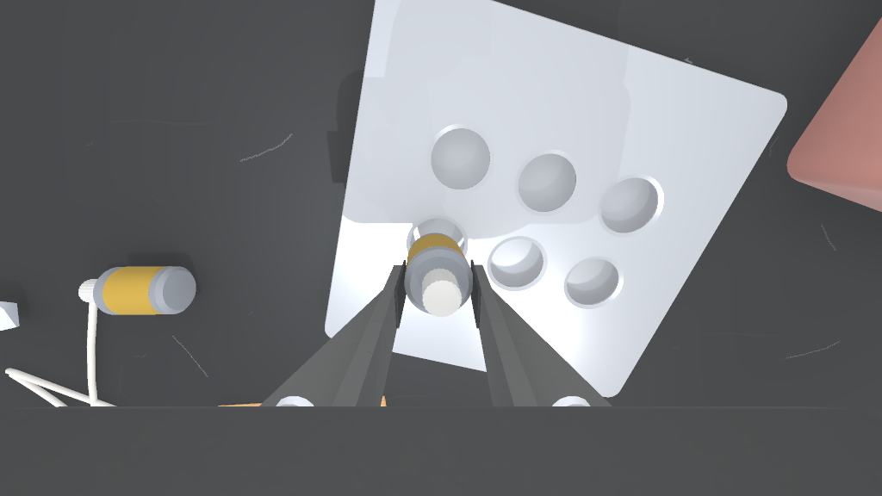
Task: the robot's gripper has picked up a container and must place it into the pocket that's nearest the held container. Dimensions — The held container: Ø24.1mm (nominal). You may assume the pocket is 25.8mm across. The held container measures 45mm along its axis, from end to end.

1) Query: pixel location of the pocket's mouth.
[437, 244]
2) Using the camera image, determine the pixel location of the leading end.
[434, 258]
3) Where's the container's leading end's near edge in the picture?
[435, 236]
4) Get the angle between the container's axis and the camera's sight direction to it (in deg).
16
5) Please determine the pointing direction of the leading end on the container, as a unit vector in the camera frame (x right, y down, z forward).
[-0.07, -0.24, 0.97]
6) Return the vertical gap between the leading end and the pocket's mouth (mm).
11.5
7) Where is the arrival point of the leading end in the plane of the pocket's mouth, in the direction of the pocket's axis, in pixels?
[435, 249]
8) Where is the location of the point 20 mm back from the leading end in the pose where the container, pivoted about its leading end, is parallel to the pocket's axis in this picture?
[433, 278]
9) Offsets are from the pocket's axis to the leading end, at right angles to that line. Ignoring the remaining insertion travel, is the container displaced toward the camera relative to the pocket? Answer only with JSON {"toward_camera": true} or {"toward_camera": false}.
{"toward_camera": false}
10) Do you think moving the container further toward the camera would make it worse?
No
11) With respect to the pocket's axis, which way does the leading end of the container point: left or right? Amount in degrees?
4° left
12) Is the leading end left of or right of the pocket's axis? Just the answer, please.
Left
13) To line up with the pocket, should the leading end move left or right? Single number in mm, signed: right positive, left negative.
0.9
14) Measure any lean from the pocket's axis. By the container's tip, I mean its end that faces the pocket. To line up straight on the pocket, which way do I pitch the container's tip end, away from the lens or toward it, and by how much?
Toward the lens, 7°
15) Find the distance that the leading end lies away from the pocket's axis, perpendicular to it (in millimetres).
2.5
